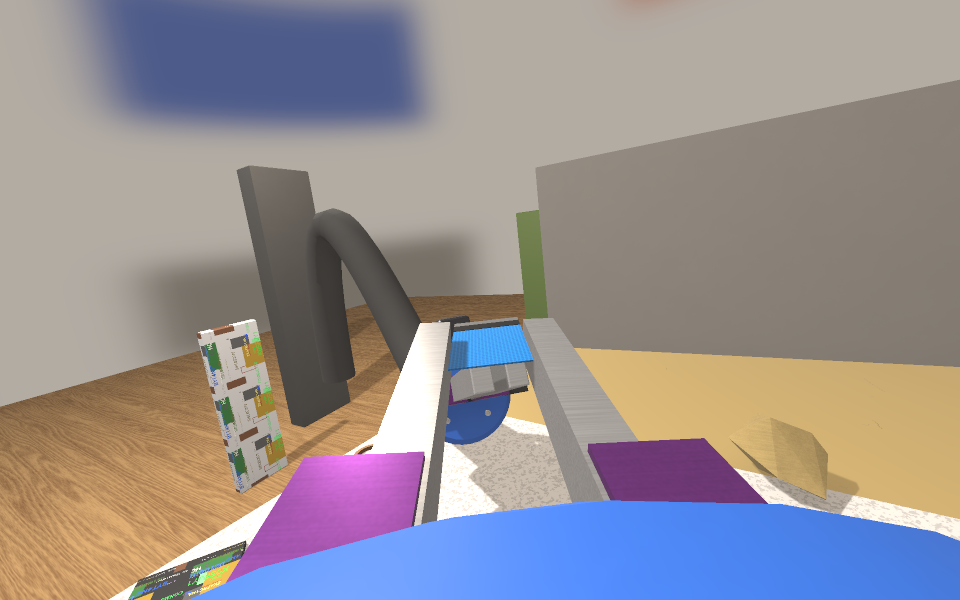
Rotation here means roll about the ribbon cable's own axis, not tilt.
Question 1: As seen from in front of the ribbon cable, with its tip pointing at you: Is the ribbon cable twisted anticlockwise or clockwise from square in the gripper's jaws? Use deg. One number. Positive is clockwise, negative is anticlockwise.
4.6
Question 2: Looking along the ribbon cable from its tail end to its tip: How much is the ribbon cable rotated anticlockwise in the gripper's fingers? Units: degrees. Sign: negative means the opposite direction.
4.6
